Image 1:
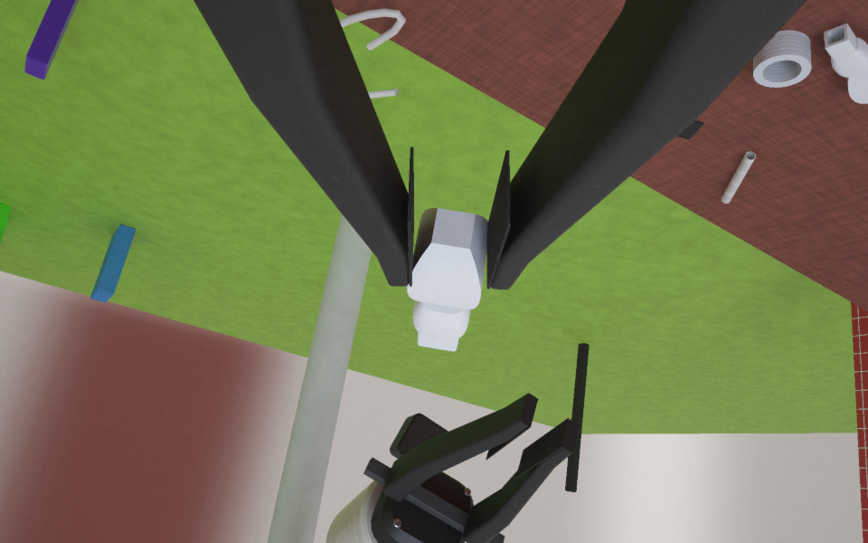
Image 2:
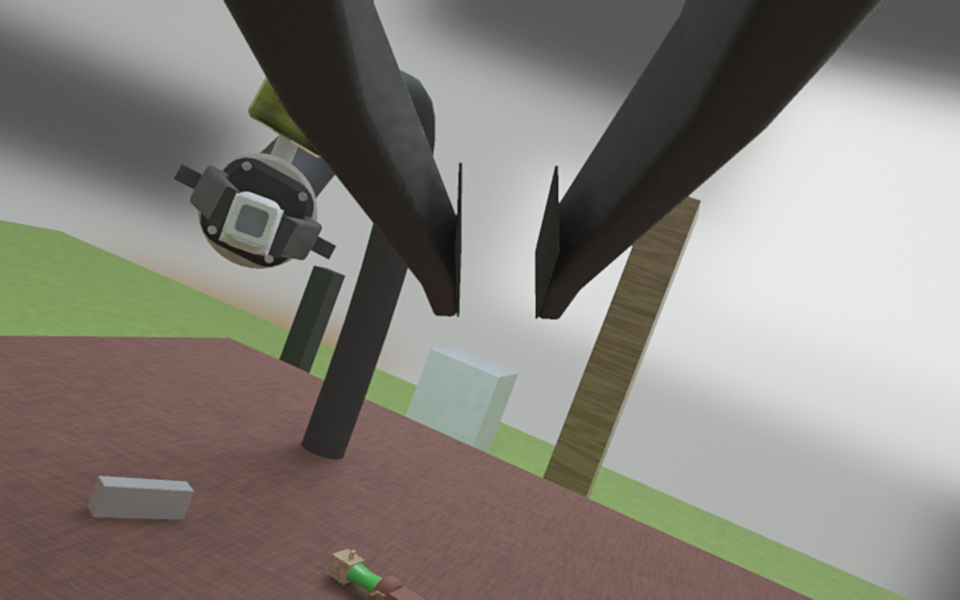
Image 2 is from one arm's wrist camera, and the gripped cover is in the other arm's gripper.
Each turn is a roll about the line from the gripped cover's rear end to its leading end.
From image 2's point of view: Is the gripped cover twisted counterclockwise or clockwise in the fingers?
Counterclockwise
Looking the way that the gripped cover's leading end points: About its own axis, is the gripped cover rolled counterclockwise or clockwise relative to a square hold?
Clockwise
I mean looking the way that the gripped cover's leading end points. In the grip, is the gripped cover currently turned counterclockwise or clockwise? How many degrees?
Clockwise, 8.0°
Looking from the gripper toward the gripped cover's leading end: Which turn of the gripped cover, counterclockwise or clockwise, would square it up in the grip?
Counterclockwise
